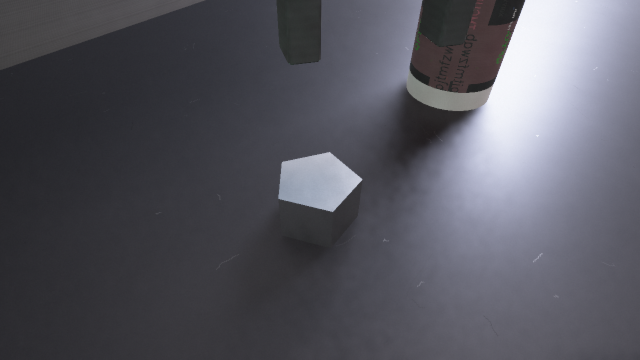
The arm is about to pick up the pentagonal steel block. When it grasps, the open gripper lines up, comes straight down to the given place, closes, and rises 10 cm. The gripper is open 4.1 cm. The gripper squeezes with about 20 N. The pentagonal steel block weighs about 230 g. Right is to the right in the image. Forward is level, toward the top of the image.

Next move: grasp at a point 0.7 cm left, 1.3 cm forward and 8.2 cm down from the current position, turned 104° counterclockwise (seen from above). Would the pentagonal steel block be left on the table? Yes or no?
No
